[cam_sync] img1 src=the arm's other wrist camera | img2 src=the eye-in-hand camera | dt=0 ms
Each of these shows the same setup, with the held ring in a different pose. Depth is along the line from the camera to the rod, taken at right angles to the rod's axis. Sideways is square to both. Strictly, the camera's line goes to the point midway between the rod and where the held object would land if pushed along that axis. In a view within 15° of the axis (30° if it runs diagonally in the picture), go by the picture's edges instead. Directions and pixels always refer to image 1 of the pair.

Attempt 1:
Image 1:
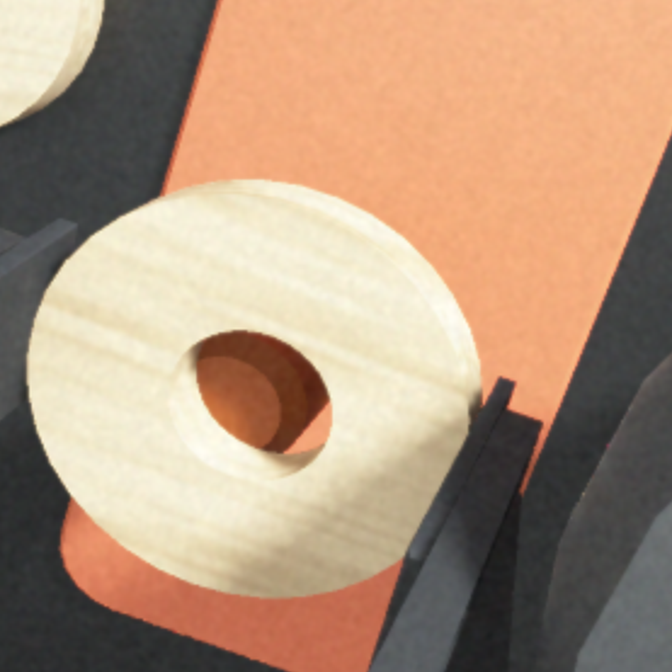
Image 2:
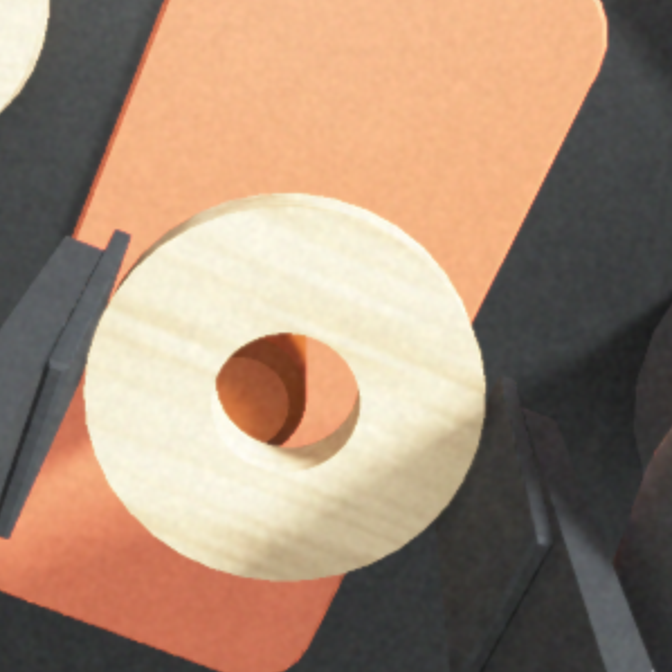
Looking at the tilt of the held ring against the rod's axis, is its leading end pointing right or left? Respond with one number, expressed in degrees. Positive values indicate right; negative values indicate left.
0
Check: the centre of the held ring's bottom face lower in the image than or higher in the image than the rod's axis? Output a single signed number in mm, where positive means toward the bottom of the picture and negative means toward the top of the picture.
-2.7
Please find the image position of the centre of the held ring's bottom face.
(275,382)
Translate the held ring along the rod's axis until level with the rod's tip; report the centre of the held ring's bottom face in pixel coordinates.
(275,381)
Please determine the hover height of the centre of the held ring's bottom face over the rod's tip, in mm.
0.1 mm

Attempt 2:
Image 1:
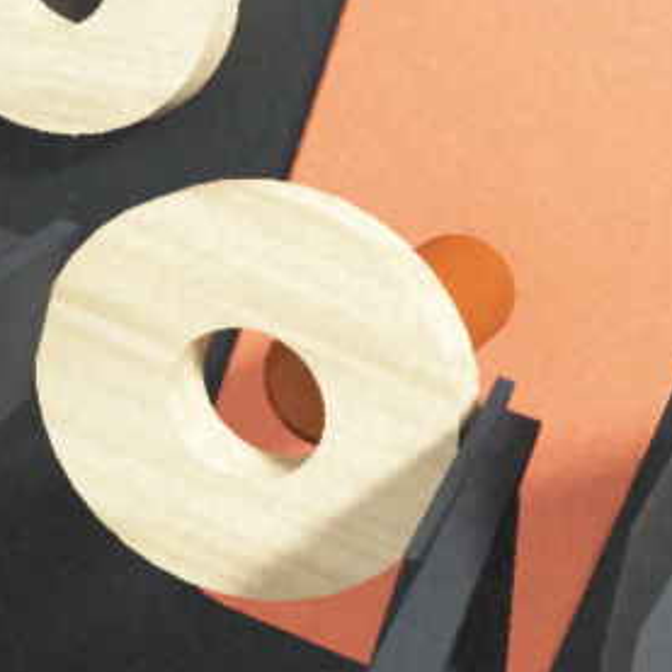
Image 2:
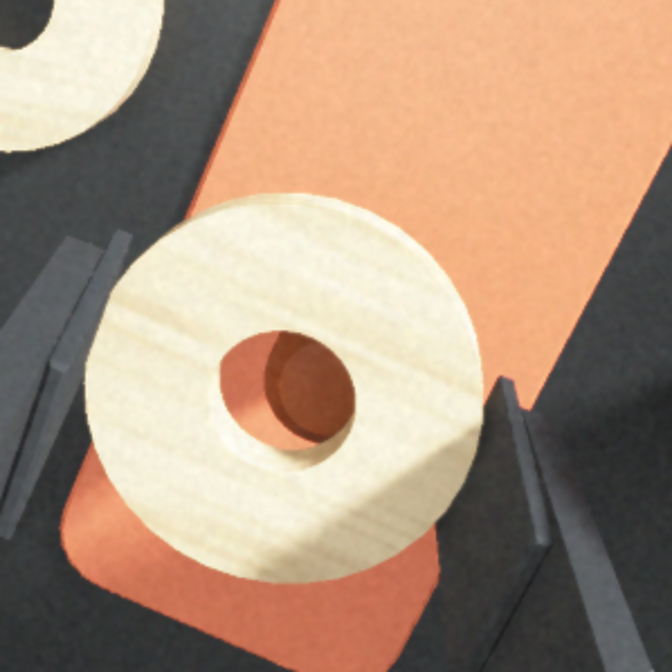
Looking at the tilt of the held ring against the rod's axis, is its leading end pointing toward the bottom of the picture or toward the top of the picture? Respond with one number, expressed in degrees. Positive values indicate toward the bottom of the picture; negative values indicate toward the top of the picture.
0
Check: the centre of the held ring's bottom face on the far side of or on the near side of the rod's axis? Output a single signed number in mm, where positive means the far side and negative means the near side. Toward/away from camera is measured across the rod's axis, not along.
2.7
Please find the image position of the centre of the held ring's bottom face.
(278,383)
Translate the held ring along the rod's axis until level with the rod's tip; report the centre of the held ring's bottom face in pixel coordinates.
(285,378)
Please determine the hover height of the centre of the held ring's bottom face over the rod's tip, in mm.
1.6 mm

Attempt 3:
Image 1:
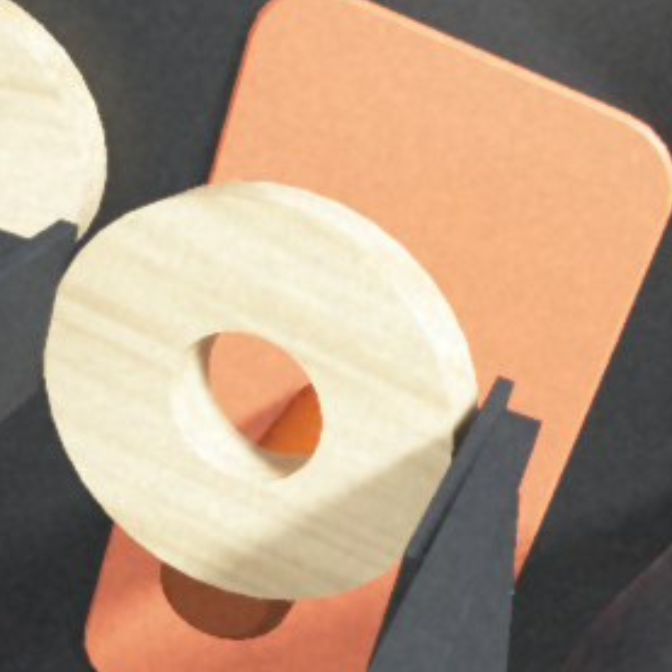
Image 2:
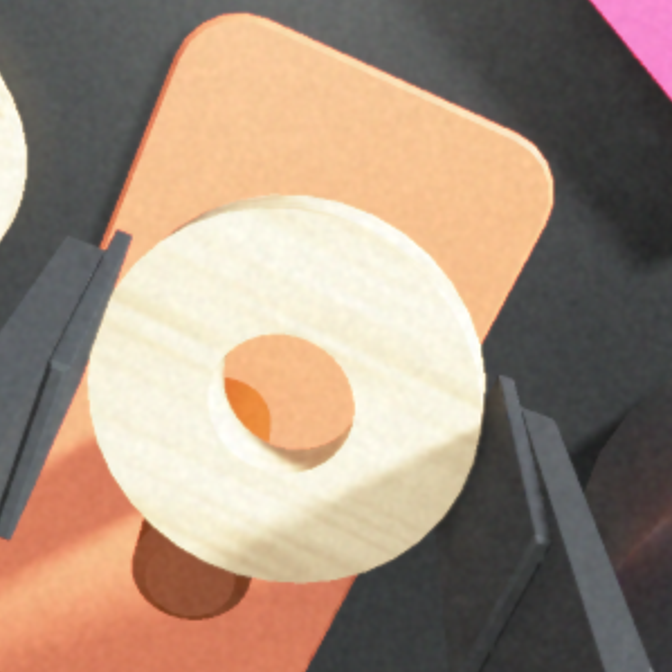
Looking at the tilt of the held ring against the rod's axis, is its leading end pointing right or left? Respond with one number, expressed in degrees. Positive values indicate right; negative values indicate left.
9
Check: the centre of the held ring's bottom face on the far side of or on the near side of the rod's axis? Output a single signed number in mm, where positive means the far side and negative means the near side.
-30.1
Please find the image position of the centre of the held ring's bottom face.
(281,384)
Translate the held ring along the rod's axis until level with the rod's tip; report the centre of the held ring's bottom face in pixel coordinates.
(296,367)
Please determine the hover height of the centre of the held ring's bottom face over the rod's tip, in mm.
4.2 mm

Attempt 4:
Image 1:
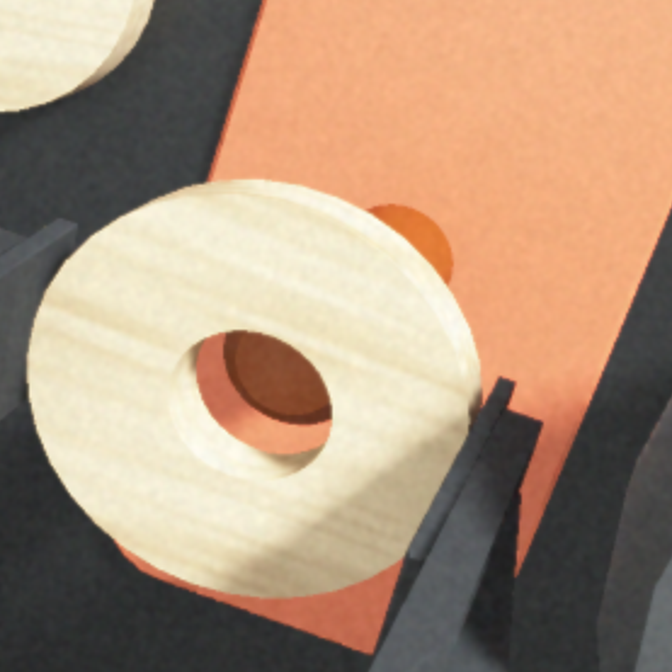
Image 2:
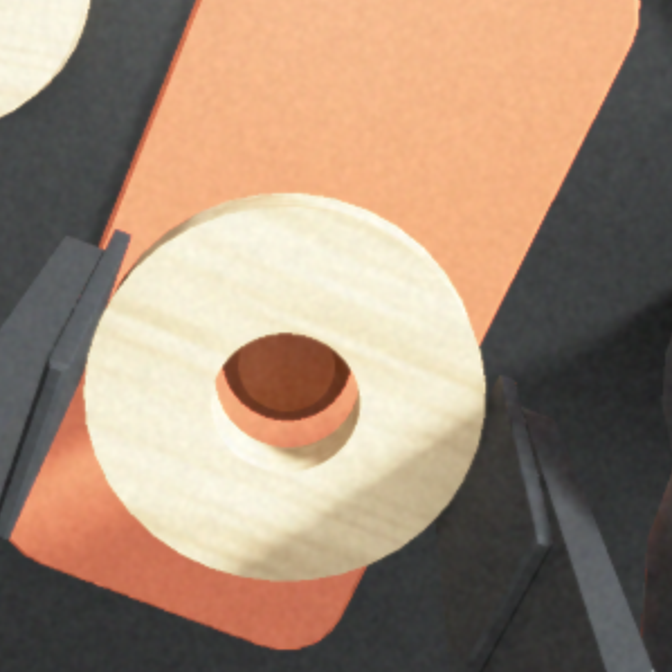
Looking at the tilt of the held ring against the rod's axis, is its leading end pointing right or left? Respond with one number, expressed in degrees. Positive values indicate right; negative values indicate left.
0
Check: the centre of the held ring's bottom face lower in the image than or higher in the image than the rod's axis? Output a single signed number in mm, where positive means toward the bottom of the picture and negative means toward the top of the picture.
0.1
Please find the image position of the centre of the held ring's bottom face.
(275,382)
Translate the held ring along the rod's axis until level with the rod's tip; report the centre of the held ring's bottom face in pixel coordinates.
(289,367)
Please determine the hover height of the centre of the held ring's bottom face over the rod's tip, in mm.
4.6 mm

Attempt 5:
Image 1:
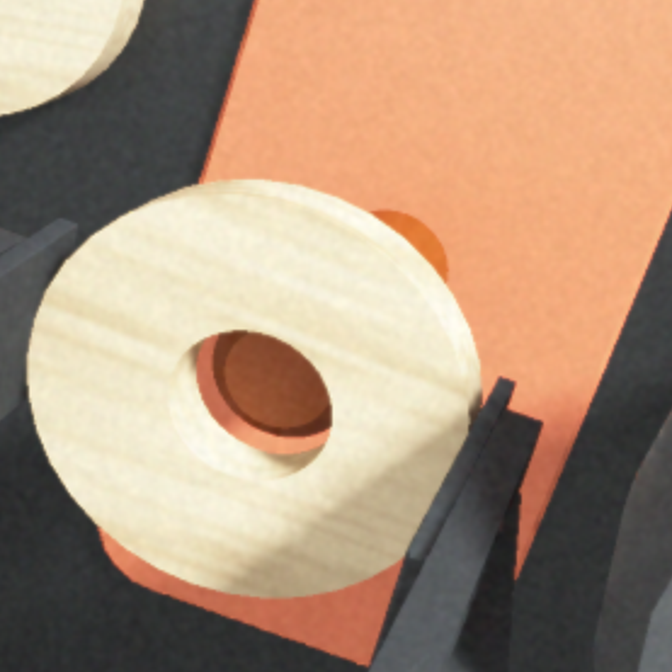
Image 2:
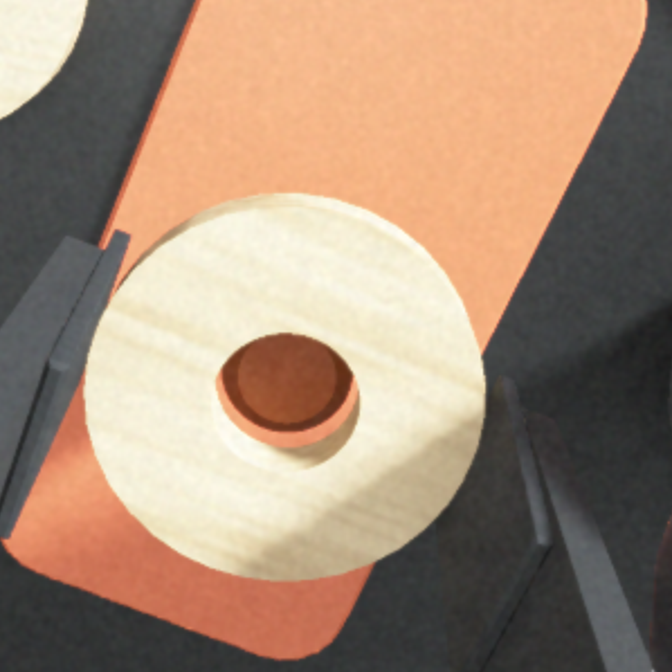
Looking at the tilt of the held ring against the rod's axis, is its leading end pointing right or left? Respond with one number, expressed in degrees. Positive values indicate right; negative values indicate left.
0
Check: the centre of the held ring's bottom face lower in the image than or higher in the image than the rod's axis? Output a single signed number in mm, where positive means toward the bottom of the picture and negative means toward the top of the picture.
0.0
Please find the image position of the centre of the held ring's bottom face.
(275,382)
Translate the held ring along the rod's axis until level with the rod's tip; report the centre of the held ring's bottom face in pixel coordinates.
(278,378)
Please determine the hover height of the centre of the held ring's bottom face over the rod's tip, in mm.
1.2 mm

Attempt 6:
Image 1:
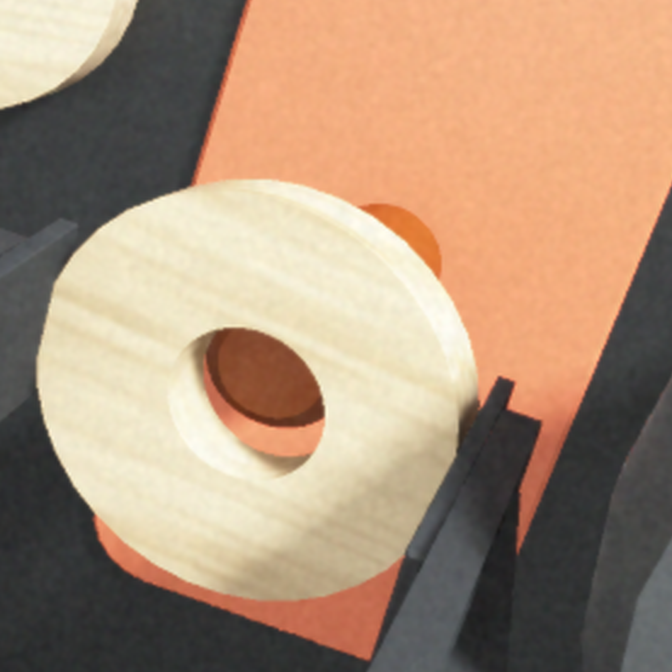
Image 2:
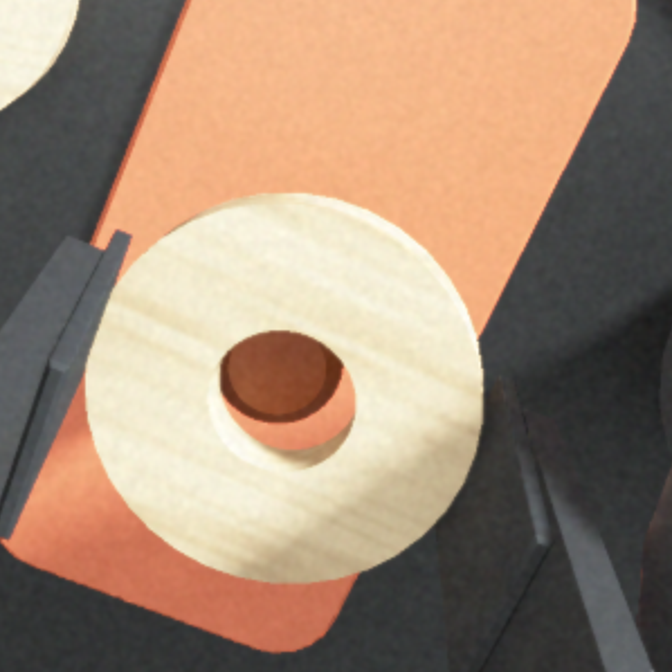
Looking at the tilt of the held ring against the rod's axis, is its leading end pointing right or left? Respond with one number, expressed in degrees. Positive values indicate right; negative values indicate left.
6
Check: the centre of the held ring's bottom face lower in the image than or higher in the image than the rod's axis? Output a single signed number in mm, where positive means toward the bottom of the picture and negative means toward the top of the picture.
0.7
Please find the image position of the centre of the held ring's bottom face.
(278,383)
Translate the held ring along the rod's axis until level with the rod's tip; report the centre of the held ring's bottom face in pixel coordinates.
(286,375)
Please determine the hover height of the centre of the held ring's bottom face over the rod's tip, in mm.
2.5 mm
